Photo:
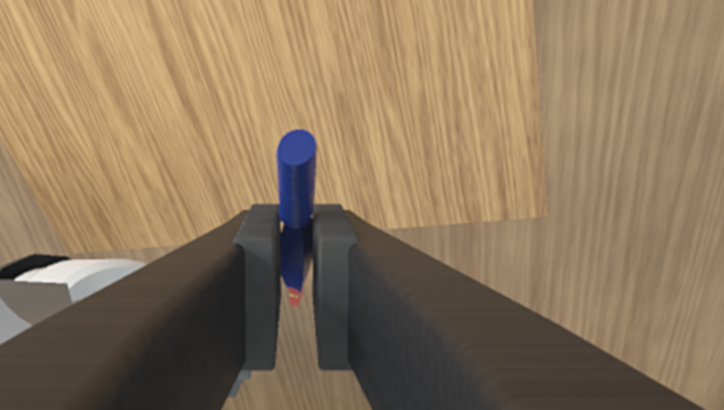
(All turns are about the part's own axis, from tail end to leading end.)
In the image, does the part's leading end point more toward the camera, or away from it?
away

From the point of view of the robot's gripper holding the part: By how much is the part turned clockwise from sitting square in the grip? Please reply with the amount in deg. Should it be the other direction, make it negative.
21

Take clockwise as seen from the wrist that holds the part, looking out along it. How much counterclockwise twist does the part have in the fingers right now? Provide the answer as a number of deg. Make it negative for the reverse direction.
-21

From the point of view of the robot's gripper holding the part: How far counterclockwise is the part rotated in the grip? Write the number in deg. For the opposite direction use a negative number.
-21
